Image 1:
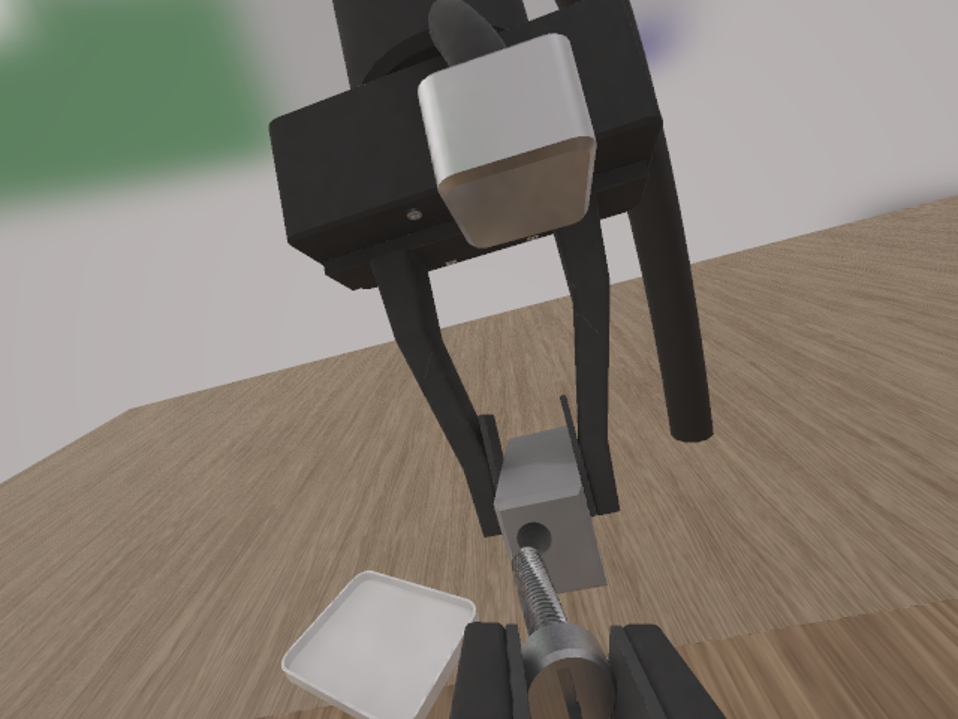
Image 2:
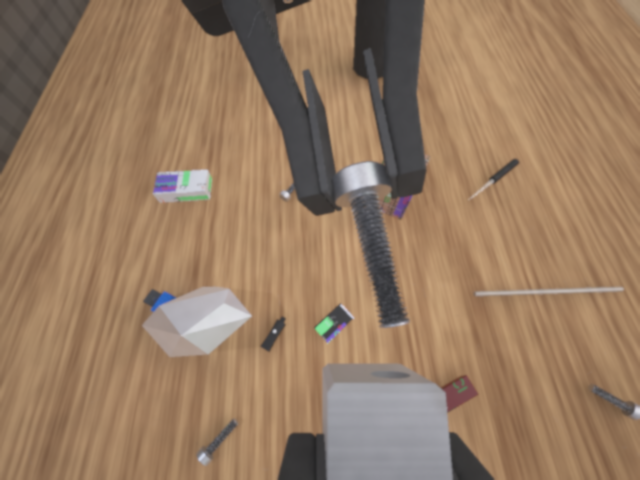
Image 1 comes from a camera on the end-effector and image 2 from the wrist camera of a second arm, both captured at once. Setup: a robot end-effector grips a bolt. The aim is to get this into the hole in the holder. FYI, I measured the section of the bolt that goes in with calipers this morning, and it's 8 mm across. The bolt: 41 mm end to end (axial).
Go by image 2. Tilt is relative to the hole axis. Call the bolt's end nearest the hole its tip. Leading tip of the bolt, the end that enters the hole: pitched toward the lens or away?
Away
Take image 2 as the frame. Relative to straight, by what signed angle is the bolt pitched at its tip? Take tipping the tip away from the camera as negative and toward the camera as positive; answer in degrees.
-4°
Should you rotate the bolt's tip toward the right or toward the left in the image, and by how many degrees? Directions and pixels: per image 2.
Toward the left, 11°
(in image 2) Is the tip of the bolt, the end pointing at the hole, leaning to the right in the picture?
Yes
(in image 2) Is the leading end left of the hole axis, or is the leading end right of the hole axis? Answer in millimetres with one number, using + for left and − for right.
-2
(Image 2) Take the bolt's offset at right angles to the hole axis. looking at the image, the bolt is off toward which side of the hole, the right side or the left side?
the right side
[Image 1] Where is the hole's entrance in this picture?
(534, 538)
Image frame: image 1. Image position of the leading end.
(526, 561)
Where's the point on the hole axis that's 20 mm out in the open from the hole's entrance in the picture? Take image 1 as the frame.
(533, 585)
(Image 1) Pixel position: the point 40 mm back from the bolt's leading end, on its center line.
(569, 695)
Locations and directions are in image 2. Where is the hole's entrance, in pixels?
(390, 374)
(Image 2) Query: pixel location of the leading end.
(394, 325)
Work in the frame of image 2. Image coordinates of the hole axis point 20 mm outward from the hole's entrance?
(386, 289)
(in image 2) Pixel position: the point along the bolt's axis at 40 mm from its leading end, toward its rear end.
(358, 176)
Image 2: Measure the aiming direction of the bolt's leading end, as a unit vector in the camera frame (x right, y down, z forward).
[0.20, 0.96, -0.21]
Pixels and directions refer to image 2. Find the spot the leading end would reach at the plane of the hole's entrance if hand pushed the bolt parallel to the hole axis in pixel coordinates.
(397, 375)
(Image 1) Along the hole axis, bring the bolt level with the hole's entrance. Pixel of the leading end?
(528, 537)
